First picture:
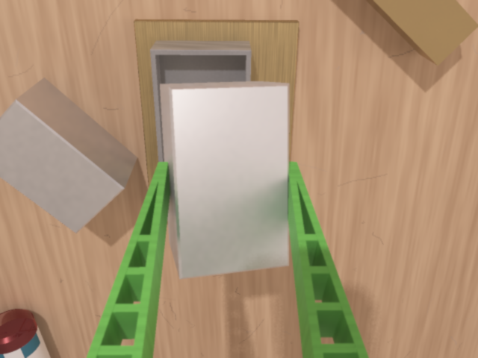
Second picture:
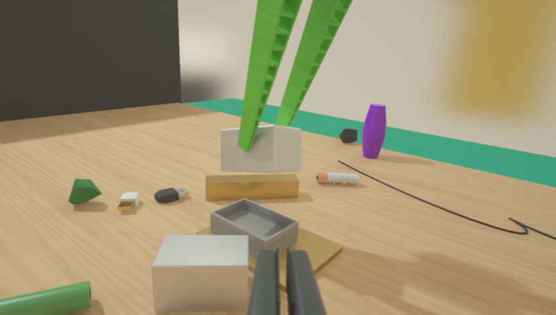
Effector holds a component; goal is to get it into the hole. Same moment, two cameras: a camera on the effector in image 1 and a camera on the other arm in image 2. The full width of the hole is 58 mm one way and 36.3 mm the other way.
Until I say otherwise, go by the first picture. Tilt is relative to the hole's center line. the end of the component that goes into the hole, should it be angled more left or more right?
right

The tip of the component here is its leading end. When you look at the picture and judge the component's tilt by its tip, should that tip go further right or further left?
The tip should go further right.

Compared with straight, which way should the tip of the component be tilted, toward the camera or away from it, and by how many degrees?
Toward the camera, 16°

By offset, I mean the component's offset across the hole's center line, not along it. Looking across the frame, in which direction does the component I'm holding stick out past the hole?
To the right.

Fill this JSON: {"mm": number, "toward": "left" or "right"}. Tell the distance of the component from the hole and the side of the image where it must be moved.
{"mm": 5.3, "toward": "left"}

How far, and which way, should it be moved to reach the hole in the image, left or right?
5.3 mm left
